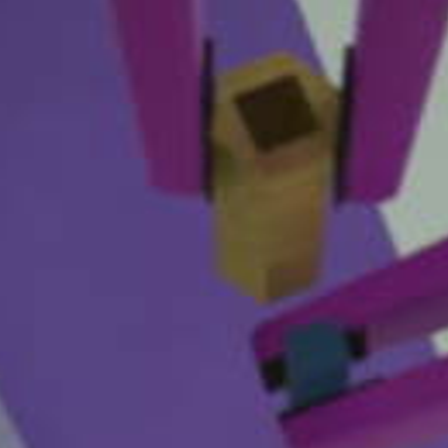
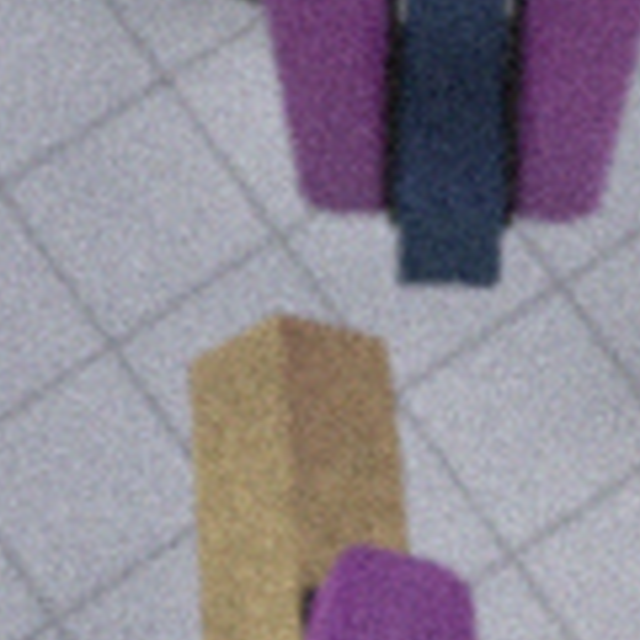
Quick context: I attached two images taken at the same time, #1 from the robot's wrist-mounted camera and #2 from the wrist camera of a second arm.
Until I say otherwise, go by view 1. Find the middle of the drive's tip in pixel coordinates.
(318, 346)

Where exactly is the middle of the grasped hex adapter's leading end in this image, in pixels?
(270, 253)

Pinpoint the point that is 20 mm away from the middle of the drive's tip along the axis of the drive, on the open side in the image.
(321, 250)

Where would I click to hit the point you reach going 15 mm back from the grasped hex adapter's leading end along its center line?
(273, 184)

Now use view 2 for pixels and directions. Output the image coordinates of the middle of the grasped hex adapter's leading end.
(294, 382)

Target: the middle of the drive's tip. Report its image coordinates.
(449, 250)

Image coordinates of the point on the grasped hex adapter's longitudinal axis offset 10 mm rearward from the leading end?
(305, 523)

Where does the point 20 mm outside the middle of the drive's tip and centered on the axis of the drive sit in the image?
(441, 534)

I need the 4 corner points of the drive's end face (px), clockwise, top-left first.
(396, 211), (504, 215), (499, 288), (396, 284)

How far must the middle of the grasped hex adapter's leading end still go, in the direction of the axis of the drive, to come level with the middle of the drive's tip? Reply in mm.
7.8 mm

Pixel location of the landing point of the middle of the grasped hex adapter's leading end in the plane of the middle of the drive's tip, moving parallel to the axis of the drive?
(301, 277)

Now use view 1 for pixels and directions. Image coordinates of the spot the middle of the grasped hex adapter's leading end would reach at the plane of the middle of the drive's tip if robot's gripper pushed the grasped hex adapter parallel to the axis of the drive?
(271, 290)

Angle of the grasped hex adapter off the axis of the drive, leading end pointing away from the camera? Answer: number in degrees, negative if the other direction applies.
6

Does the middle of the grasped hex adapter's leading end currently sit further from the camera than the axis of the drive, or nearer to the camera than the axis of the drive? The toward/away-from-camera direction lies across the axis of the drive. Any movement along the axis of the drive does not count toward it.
further

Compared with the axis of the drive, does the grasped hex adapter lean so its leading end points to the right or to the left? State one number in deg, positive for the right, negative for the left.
-2

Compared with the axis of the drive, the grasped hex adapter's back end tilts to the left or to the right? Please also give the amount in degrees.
right, 2°

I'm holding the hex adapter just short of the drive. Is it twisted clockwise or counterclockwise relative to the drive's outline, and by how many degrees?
Counterclockwise, 5 degrees.

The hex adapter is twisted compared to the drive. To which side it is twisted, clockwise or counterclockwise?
Counterclockwise

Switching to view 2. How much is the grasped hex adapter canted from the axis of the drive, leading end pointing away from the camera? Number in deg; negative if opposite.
1

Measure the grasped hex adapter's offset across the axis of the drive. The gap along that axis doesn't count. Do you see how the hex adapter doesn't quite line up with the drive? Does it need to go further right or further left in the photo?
It needs to go further right.

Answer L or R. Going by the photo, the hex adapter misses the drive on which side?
L
